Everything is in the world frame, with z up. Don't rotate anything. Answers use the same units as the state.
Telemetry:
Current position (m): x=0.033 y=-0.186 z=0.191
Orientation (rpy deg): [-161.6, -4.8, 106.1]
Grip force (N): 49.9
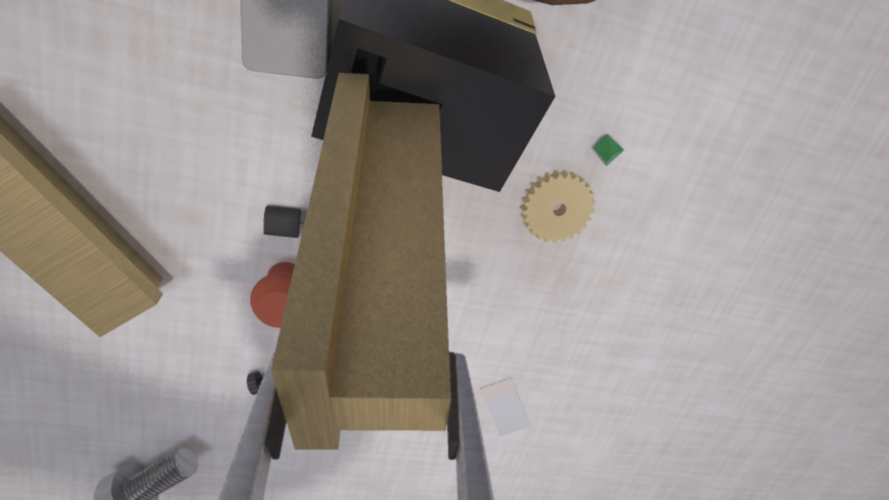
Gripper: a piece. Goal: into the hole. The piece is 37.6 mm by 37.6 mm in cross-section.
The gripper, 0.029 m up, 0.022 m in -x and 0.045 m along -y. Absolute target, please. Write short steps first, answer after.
Now at x=0.033 y=-0.186 z=0.191
Move by x=-0.022 y=-0.045 z=0.029
x: 0.033 - 0.022 = 0.011
y: -0.186 - 0.045 = -0.231
z: 0.191 + 0.029 = 0.220
Answer: x=0.011 y=-0.231 z=0.220
